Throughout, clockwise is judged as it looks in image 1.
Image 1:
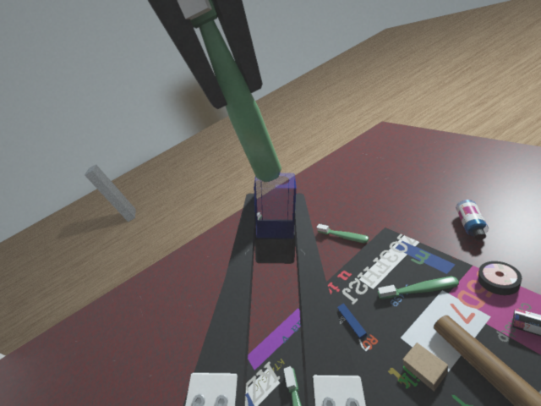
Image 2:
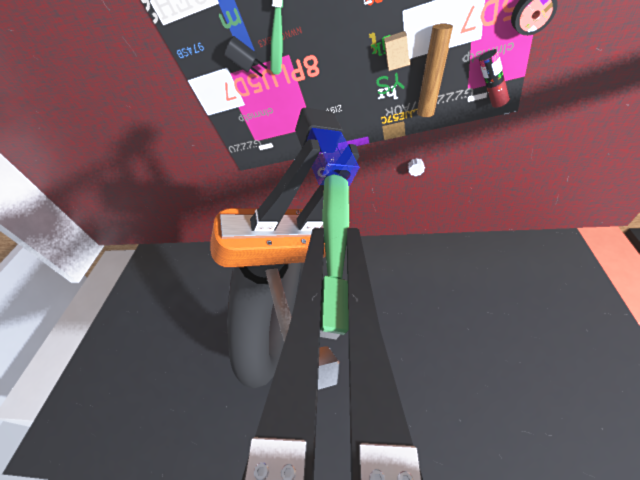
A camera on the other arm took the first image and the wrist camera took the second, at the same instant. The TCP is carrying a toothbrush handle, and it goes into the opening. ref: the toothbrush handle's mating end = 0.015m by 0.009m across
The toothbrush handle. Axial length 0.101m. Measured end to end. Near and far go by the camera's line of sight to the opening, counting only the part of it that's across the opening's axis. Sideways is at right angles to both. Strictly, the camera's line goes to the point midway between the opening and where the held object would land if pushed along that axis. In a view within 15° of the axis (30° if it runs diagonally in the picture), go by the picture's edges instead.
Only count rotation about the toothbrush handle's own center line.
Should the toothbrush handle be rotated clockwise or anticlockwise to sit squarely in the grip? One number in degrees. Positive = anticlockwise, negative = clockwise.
18
